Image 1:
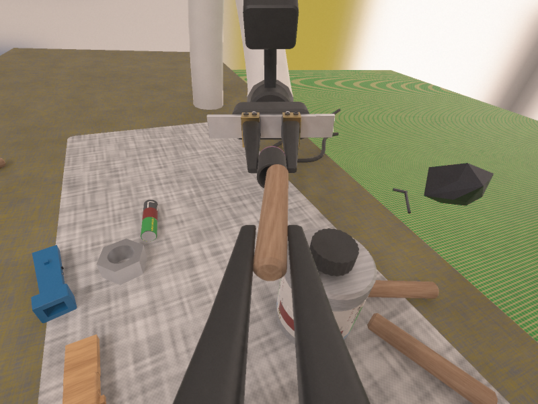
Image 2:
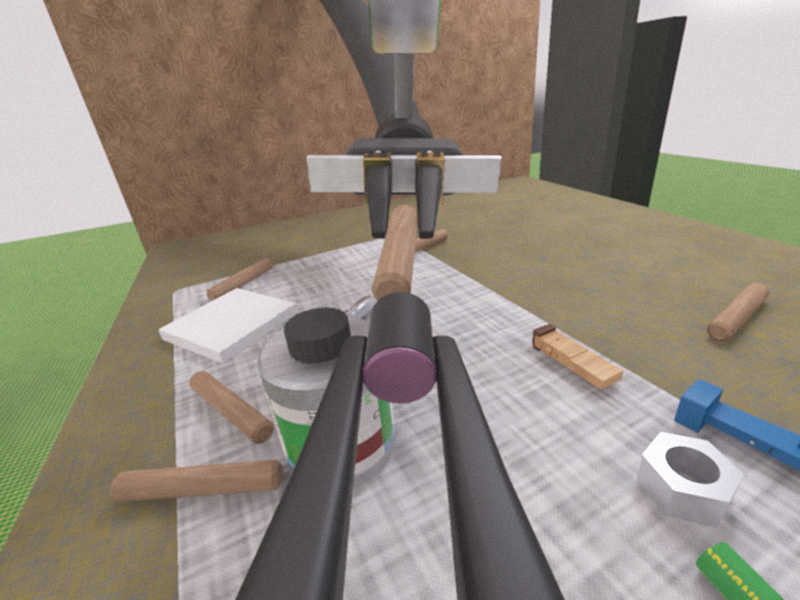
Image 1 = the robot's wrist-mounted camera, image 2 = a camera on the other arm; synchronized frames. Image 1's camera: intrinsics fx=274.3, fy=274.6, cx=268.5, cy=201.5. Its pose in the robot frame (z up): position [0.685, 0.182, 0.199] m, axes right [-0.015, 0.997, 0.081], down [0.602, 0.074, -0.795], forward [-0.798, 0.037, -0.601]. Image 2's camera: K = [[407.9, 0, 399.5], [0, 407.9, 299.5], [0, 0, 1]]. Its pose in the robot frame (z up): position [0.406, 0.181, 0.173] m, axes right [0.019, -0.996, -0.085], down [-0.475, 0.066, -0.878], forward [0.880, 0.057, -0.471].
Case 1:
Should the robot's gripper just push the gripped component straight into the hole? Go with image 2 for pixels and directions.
No. Tilt the gripped component's rear end 3° left and 2° towards the camera, pivoting on its tip. Shift the gripped component 3.8 mm right and 6.3 mm away from the camera. Then slide it straight in.
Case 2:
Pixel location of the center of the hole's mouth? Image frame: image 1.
x=272, y=177
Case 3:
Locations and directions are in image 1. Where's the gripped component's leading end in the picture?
x=277, y=172
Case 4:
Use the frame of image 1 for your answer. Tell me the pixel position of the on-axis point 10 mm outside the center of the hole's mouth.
x=272, y=184
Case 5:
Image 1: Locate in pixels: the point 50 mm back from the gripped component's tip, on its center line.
x=273, y=222
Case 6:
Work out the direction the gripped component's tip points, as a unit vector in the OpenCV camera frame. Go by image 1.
[0.07, -0.58, 0.81]
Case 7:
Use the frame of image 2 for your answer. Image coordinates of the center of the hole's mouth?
x=400, y=316
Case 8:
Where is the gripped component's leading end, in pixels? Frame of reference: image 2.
x=390, y=292
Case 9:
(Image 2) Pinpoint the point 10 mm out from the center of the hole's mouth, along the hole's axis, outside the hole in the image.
x=401, y=301
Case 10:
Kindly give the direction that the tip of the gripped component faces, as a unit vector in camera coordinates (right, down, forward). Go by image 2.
[-0.07, 0.50, -0.86]
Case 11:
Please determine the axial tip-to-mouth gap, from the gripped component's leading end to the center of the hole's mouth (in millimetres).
5.5 mm
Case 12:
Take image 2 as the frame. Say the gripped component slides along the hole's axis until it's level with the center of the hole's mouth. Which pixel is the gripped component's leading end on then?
x=390, y=301
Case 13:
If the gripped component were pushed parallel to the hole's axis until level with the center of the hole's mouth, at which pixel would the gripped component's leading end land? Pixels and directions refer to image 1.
x=277, y=168
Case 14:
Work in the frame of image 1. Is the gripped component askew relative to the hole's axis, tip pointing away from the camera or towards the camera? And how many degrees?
Towards, 2°
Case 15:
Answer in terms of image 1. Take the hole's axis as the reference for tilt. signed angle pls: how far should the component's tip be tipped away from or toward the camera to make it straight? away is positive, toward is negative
+2°
